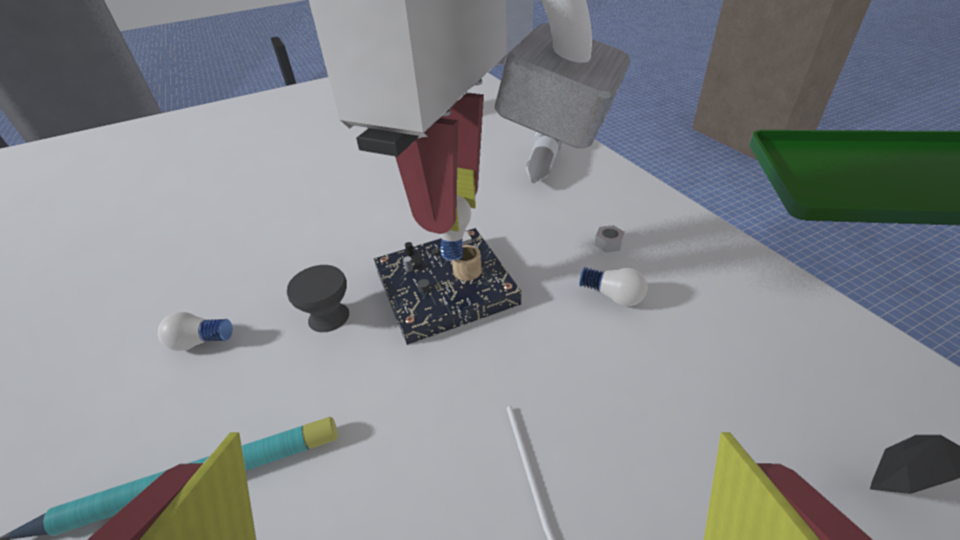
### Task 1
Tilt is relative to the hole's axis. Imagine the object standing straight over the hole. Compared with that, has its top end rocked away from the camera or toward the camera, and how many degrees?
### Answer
Away from the camera, 10 degrees.

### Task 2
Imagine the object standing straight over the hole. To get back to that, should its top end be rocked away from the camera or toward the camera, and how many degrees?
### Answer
Toward the camera, 10 degrees.

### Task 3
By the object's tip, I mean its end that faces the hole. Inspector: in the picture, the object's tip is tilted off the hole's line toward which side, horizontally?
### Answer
Left

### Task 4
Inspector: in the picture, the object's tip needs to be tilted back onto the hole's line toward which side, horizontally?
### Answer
Right

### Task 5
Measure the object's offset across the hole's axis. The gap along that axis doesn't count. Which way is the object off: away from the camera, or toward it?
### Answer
toward

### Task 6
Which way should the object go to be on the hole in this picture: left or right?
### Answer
right
